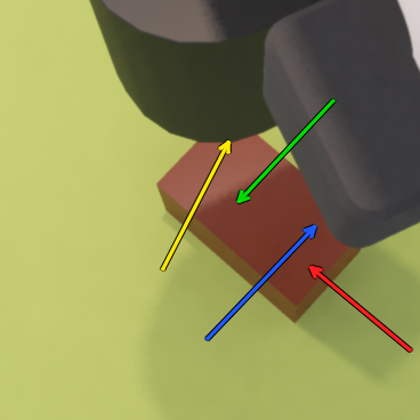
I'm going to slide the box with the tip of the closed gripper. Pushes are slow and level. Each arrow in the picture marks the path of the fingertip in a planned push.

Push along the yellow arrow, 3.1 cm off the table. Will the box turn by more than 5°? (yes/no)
yes
